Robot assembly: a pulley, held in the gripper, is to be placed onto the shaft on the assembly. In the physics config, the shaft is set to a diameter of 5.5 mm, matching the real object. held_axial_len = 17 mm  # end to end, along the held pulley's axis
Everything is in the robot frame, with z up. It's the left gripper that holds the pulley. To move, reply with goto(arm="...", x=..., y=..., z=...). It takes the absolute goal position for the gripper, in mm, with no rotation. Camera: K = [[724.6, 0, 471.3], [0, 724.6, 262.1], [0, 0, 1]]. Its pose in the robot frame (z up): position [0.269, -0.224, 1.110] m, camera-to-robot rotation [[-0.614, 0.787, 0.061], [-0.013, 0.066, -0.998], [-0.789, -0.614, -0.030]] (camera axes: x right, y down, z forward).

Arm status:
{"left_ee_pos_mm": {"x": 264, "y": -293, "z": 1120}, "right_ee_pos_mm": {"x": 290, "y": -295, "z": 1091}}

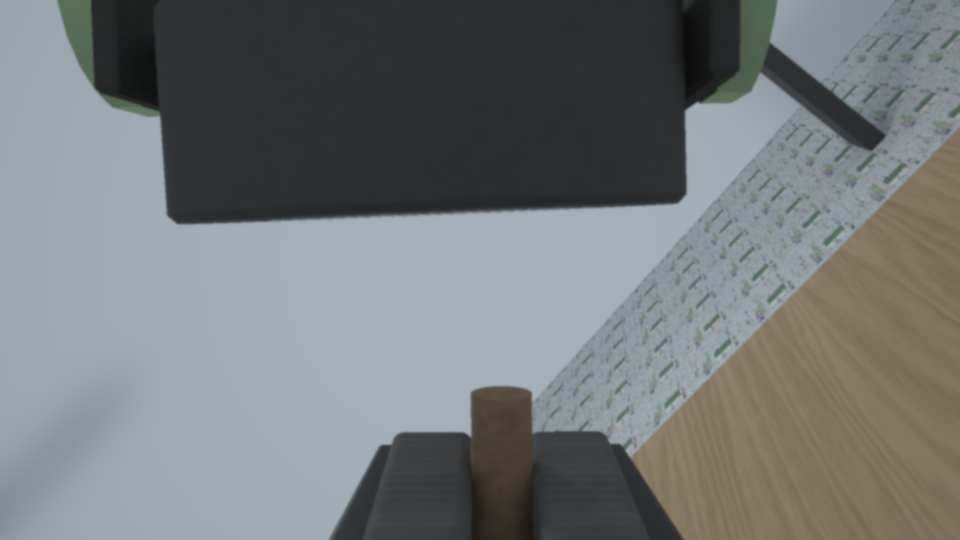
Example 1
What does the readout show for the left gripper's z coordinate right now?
1120
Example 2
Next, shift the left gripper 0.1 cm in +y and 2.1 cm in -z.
goto(arm="left", x=264, y=-292, z=1099)
